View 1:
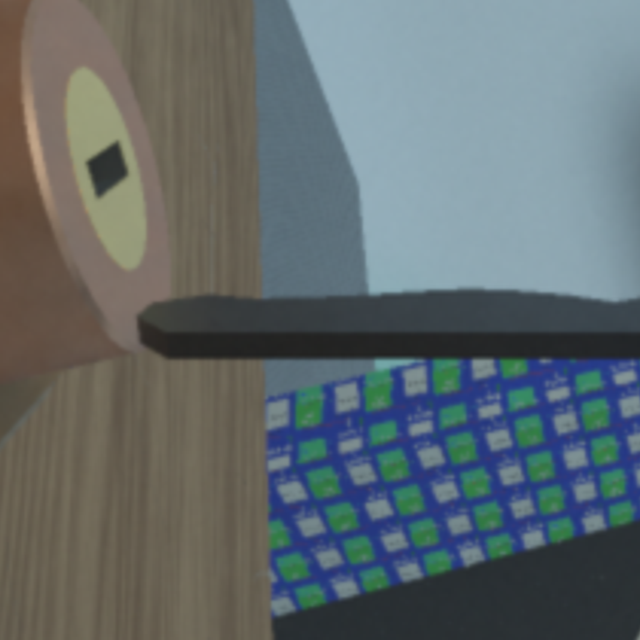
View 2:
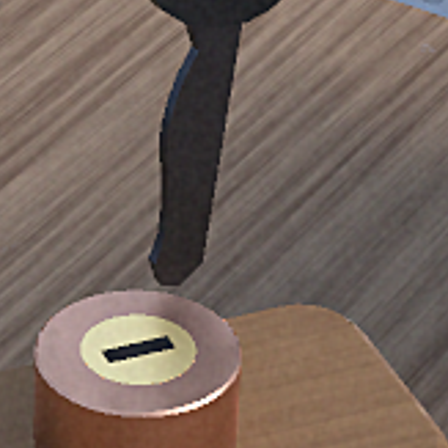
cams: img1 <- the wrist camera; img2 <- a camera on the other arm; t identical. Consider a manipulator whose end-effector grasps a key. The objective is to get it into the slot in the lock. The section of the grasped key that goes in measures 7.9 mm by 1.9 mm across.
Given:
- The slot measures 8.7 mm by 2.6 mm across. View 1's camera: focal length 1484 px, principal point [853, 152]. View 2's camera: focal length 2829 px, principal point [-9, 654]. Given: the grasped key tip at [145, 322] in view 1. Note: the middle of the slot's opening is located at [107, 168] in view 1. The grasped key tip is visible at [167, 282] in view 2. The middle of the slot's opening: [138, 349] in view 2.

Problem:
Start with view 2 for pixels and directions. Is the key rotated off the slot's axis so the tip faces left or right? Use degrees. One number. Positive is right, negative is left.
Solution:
-6
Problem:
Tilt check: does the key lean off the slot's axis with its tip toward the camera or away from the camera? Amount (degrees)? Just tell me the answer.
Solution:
toward, 15°
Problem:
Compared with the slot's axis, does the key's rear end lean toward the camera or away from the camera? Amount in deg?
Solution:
away, 15°
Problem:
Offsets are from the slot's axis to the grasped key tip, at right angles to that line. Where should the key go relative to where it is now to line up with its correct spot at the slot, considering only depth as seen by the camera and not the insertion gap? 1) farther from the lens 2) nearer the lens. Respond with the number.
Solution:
2
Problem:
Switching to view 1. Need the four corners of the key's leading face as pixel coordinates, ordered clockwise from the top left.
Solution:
[136, 315], [152, 302], [155, 329], [139, 343]
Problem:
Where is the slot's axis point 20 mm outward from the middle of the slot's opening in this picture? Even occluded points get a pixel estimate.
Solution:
[409, 106]
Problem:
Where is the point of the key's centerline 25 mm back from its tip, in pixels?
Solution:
[539, 322]
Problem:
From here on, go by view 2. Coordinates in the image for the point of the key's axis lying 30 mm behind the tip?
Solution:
[205, 45]
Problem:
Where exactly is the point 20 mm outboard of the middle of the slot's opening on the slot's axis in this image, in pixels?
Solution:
[143, 210]
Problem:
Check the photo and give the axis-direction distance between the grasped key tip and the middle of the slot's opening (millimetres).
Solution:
1.7 mm
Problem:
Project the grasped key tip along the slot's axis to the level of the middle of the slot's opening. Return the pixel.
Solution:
[167, 294]
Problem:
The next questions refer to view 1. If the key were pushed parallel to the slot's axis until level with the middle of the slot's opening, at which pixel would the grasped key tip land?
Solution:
[117, 329]
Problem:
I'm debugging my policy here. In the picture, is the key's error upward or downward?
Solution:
Downward
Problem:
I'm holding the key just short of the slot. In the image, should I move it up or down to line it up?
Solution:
up
